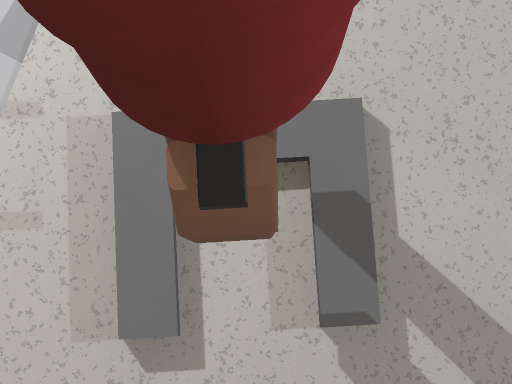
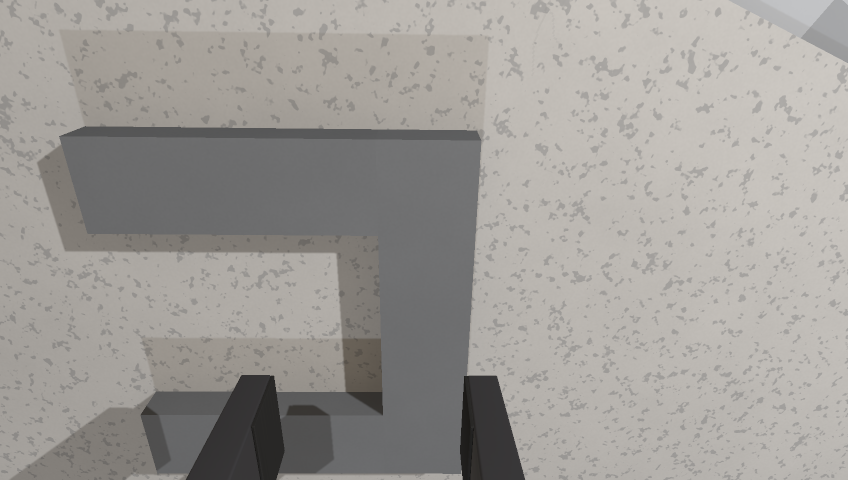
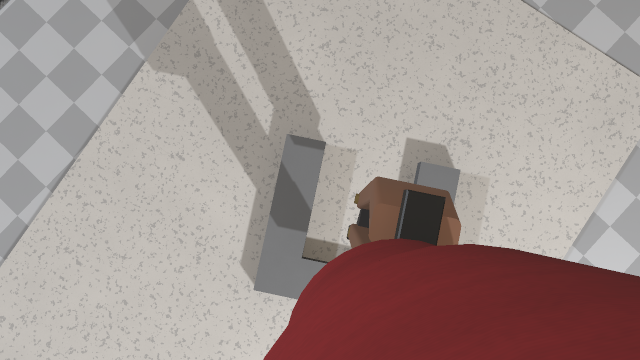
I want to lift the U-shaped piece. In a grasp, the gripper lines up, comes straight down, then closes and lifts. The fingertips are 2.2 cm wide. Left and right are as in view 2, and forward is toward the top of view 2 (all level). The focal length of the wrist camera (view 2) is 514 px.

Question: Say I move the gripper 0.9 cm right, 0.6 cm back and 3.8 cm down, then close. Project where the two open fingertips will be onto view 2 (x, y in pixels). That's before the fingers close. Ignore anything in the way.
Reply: (343, 335) and (482, 336)

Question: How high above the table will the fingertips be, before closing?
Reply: 0.8 cm

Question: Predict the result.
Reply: It's held firmly, and lifts cleanly.

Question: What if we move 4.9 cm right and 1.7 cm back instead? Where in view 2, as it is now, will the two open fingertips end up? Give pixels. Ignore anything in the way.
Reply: (494, 466) and (664, 466)

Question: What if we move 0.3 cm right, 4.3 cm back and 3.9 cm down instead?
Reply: (333, 426) and (458, 426)
